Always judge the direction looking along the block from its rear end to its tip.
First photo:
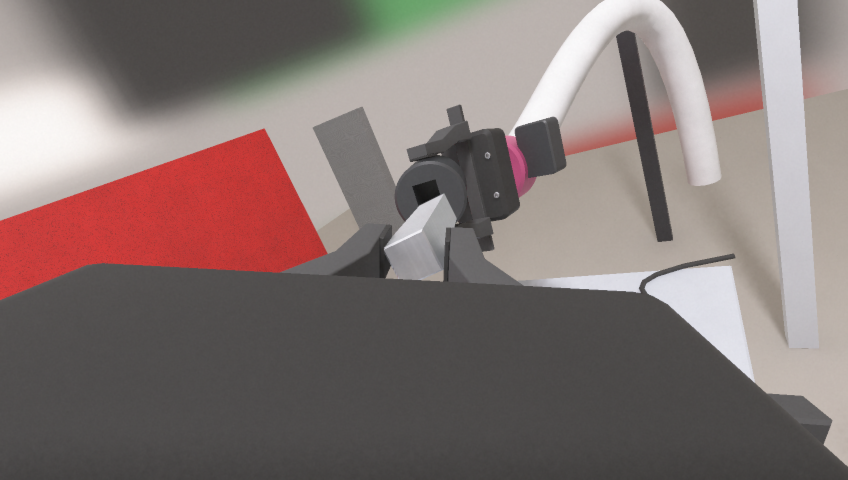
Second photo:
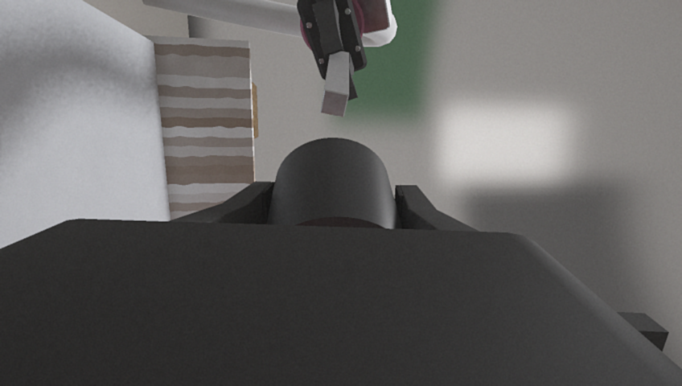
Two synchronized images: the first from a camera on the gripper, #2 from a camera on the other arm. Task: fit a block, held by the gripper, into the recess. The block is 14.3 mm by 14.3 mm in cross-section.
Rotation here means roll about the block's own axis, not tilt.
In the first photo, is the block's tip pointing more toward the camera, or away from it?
away
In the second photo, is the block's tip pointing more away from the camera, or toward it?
toward
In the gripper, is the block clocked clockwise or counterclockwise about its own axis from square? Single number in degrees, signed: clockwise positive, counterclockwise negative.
-29
